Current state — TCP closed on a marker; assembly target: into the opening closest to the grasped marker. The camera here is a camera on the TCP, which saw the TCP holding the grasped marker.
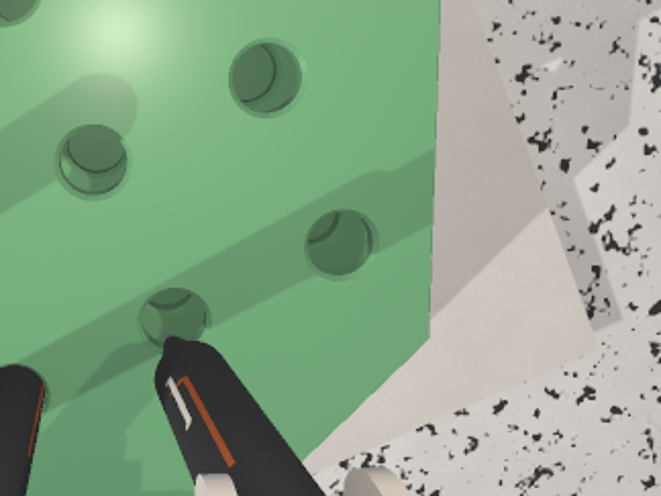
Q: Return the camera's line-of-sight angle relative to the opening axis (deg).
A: 26.0°
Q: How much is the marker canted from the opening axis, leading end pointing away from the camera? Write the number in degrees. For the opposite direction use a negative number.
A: 6.1
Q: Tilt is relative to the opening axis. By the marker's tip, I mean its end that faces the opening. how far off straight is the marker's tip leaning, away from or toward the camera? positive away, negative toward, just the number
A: +6.1°
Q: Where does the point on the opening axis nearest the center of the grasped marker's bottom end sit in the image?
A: (174, 324)
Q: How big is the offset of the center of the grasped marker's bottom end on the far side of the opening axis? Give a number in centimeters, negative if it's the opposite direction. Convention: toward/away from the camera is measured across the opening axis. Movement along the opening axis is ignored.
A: 0.24
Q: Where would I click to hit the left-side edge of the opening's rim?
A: (142, 328)
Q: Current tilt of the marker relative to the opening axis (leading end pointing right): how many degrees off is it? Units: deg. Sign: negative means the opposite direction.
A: -7.7
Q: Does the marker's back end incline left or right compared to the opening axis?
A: right
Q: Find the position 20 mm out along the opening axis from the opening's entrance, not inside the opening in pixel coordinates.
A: (183, 368)
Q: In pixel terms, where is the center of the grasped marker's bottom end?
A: (167, 336)
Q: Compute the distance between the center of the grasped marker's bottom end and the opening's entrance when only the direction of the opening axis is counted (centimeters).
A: 0.09 cm
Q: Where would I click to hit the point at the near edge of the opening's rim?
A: (169, 292)
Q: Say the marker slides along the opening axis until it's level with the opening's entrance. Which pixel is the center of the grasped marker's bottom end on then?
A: (167, 334)
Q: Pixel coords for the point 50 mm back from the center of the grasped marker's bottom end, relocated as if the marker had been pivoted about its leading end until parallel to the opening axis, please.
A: (194, 493)
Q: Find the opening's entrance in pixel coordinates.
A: (174, 322)
